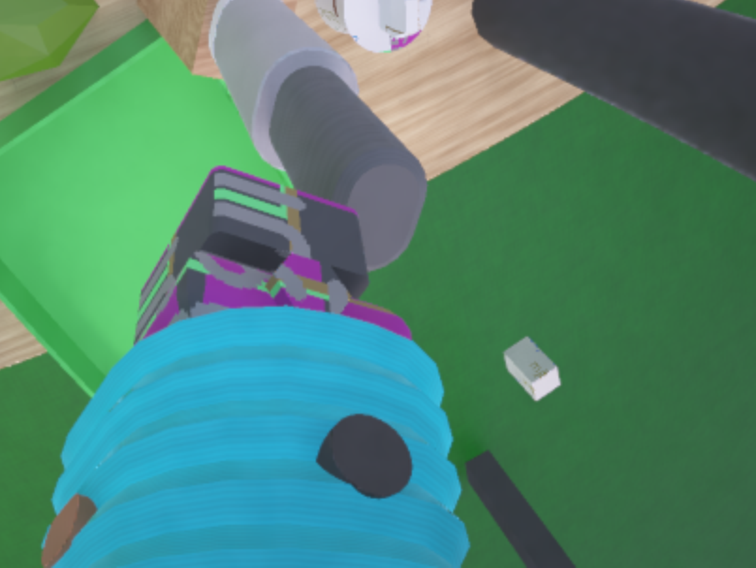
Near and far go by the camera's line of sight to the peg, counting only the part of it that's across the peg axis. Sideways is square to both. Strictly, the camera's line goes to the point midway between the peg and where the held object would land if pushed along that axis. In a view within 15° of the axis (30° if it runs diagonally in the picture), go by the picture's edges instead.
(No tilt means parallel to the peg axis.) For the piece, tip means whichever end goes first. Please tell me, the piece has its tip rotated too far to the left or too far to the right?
Too far to the right.
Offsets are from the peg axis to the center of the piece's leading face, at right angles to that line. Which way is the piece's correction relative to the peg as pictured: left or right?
Right
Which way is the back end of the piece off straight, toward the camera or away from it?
Away from the camera, by 11°.
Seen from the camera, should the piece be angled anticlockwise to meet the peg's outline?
Yes
